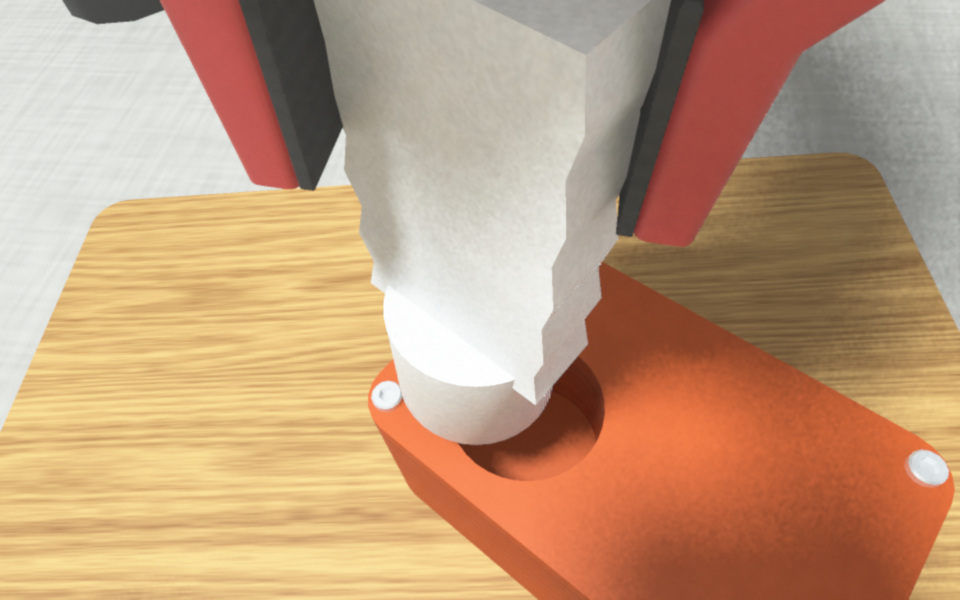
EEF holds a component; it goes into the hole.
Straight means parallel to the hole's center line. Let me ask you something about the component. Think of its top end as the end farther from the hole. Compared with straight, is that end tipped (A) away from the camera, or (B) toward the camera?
B
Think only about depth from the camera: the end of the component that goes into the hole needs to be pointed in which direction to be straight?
Toward the camera
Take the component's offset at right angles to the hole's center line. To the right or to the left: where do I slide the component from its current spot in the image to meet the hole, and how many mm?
To the right, 9 mm
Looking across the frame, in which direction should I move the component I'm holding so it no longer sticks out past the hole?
To the right.
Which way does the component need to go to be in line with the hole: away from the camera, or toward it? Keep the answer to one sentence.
It needs to go toward the camera.
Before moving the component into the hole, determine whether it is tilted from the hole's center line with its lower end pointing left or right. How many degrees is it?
Left, 5°
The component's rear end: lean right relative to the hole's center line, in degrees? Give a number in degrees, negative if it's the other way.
5
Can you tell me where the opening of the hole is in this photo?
(525, 404)
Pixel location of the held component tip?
(476, 374)
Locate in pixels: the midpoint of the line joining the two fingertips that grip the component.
(477, 156)
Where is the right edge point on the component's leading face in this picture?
(548, 368)
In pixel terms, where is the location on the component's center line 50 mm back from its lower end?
(475, 199)
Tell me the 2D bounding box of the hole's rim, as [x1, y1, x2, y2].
[449, 338, 604, 481]
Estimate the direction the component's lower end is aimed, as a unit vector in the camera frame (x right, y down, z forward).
[0.00, 0.55, 0.83]
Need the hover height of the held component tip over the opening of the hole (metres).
0.003 m
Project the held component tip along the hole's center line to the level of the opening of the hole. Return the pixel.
(477, 382)
